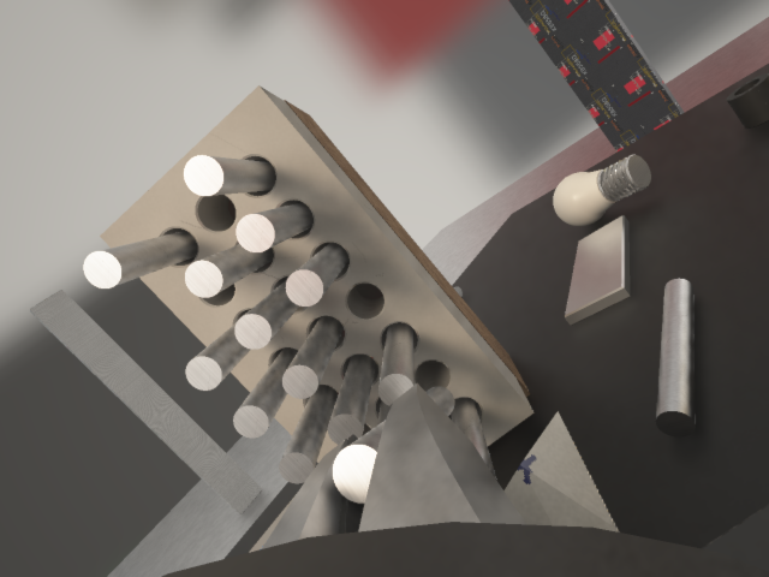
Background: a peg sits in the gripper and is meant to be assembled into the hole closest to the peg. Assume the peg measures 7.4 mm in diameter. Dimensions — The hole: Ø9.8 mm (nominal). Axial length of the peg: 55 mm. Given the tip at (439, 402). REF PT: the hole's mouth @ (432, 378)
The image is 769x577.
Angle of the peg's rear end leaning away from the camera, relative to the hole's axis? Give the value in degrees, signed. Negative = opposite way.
-17
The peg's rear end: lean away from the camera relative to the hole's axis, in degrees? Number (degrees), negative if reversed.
-17
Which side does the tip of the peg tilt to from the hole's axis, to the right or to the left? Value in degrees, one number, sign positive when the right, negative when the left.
12
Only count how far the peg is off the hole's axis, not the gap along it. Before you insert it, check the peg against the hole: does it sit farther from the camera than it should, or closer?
Closer
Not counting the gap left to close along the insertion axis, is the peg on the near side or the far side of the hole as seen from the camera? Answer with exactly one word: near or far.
near
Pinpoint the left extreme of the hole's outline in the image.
(414, 380)
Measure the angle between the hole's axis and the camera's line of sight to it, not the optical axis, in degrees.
23
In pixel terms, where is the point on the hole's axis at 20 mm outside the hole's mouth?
(436, 411)
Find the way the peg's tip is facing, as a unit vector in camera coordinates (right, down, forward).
[0.25, 0.04, 0.97]
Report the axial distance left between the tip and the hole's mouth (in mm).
19.4
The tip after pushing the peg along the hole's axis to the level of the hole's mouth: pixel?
(435, 371)
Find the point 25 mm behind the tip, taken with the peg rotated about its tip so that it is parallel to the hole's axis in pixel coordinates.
(446, 460)
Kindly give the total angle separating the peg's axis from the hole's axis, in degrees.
21
